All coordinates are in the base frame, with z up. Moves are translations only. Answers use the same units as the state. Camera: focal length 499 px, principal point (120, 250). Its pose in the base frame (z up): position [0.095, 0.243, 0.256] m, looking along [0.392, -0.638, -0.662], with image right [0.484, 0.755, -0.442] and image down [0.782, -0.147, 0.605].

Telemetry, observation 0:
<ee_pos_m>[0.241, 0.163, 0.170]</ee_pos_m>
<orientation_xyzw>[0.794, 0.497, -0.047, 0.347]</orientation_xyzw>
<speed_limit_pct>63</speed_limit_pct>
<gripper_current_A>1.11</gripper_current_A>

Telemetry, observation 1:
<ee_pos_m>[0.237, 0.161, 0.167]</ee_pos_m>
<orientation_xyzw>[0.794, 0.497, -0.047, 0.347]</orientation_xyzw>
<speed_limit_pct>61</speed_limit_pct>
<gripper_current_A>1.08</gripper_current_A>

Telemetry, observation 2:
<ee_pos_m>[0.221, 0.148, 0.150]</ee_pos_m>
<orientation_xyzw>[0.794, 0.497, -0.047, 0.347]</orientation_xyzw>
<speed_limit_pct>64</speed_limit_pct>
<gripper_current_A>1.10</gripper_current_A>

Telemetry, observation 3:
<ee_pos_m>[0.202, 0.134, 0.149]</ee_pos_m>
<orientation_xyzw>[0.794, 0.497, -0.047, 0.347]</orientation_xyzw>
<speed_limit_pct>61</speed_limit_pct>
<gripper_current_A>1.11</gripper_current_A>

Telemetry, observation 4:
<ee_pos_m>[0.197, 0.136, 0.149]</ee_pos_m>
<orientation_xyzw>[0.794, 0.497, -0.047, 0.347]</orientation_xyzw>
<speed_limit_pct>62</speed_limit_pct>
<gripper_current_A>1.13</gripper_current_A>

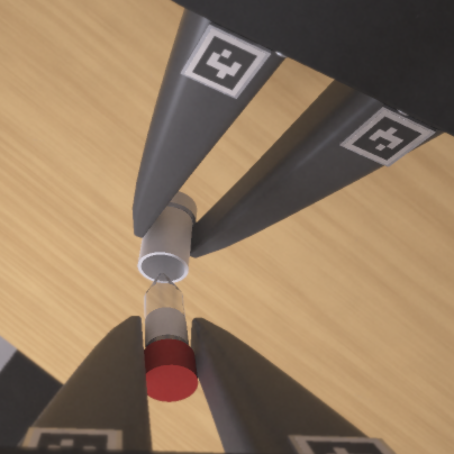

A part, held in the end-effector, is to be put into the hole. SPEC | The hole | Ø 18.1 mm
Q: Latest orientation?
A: [0.794, 0.497, -0.047, 0.347]

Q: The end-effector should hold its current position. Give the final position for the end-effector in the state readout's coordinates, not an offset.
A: [0.197, 0.136, 0.149]

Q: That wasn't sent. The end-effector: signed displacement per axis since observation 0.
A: [-0.044, -0.027, -0.021]

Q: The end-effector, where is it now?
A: [0.197, 0.136, 0.149]

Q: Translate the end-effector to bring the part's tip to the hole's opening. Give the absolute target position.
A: [0.195, 0.136, 0.146]
